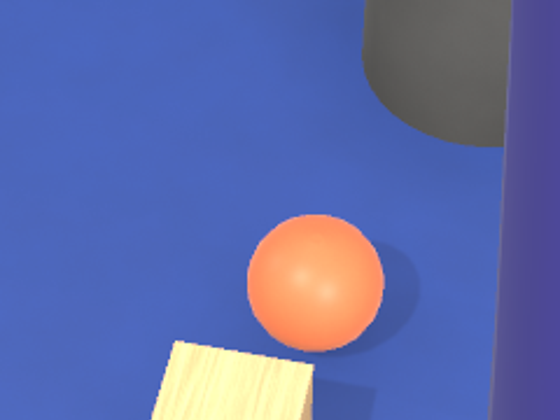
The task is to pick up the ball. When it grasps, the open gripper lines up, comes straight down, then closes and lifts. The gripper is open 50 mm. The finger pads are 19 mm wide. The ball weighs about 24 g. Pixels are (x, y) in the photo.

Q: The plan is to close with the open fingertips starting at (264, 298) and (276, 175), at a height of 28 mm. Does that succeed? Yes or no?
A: No
